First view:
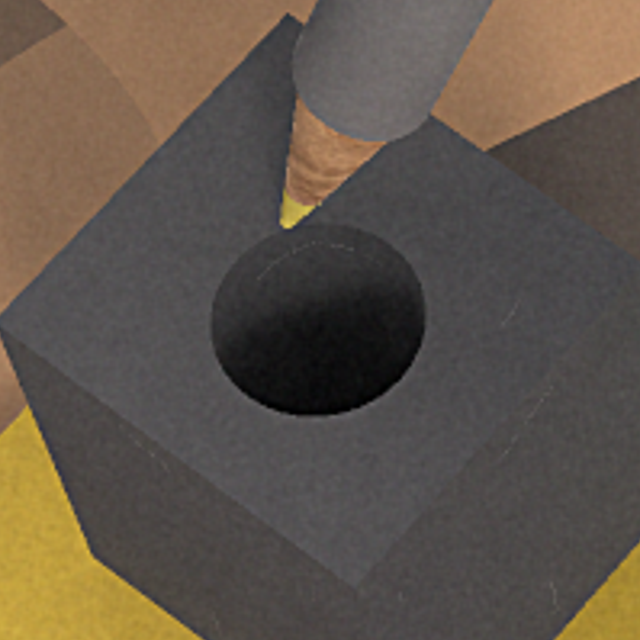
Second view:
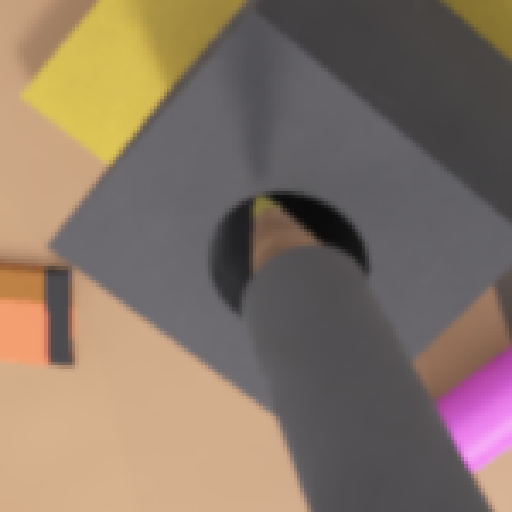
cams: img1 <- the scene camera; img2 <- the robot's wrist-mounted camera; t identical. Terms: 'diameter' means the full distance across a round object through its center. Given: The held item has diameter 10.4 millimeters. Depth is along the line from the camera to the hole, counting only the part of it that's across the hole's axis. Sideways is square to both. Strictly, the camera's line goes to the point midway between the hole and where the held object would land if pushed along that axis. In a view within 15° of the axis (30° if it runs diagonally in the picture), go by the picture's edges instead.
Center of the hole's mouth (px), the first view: (318, 319)
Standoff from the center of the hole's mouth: 1.4 mm
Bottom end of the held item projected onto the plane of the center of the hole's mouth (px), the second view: (263, 195)

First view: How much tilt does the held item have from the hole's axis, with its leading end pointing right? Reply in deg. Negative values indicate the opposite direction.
-21

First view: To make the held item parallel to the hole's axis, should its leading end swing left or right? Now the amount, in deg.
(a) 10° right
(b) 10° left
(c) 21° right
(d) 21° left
c
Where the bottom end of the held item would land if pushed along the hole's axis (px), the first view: (289, 230)
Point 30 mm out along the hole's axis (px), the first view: (264, 120)
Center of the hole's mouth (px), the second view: (288, 264)
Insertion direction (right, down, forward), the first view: [-0.01, 0.39, 0.92]
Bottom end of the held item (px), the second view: (260, 201)
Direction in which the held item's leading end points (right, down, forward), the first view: [-0.38, 0.40, 0.83]
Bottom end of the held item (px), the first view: (287, 221)
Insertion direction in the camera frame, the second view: [0.02, -0.37, 0.93]

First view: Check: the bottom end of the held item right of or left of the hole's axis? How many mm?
Left, 0.3 mm
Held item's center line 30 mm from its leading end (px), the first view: (397, 15)
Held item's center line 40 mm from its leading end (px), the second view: (358, 421)
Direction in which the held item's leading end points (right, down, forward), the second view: [-0.35, -0.34, 0.87]
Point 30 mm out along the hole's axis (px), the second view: (215, 444)

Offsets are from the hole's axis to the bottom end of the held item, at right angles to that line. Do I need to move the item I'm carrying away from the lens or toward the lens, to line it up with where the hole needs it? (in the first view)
I need to move it toward the lens.

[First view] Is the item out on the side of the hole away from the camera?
Yes

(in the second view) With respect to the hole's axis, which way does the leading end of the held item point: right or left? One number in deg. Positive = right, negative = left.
-19
